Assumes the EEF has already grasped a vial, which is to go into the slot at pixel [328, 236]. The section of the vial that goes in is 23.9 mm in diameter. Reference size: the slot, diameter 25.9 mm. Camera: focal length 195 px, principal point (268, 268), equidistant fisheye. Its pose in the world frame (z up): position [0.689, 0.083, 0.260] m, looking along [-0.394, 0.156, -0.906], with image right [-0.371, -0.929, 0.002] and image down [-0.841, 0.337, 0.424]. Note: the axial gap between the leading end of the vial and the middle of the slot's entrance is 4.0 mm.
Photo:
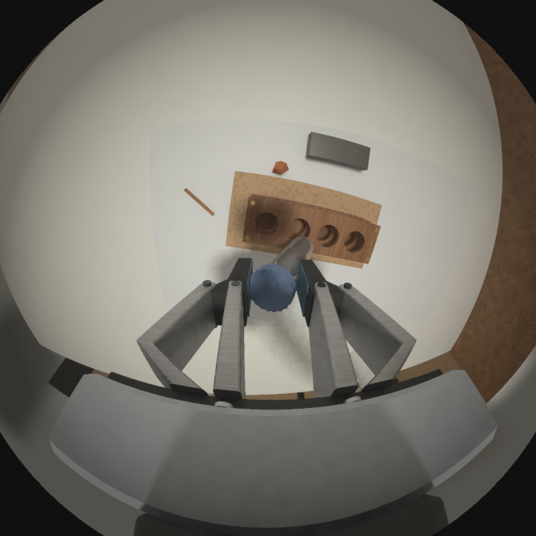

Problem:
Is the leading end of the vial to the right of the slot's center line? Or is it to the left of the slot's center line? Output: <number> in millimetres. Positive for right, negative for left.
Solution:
-28.7
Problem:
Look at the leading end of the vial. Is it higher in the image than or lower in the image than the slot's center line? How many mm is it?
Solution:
11.4 mm lower
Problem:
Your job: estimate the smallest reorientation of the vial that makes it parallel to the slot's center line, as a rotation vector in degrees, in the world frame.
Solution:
[19, -10, 0]
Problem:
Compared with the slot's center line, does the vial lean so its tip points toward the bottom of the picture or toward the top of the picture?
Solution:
down
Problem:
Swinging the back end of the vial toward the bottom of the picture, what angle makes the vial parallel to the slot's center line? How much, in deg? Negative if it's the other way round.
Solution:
2
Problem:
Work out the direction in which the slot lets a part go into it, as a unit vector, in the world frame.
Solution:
[0.00, 0.00, -1.00]
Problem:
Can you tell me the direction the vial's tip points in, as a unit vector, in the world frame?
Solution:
[-0.16, -0.32, -0.93]
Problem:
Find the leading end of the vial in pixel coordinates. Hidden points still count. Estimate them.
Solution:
(302, 246)
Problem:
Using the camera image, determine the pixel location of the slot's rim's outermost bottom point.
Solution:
(326, 247)
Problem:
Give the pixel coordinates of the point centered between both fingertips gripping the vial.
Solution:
(275, 273)
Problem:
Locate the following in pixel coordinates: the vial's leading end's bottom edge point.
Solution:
(301, 256)
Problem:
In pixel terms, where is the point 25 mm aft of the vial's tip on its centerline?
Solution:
(297, 254)
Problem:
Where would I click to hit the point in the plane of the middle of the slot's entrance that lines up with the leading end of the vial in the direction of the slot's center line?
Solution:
(301, 245)
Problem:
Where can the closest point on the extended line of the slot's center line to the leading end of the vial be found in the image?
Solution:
(329, 237)
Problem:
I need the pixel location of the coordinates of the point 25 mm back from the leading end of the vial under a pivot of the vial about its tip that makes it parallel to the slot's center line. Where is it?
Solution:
(306, 255)
